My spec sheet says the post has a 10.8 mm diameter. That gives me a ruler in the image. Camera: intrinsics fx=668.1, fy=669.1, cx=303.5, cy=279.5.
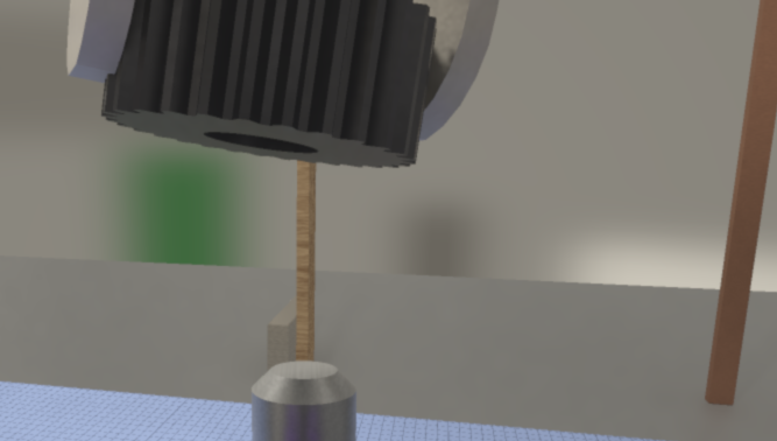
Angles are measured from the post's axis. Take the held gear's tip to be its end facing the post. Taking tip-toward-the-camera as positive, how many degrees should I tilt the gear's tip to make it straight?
-2 degrees
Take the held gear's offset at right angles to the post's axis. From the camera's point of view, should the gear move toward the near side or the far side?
Toward the far side.
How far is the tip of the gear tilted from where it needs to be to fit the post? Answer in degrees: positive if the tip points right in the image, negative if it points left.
-8°
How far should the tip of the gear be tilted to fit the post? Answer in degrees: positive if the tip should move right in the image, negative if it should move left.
+8°
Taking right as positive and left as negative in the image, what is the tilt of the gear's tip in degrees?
-8°
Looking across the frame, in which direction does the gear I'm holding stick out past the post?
To the left.
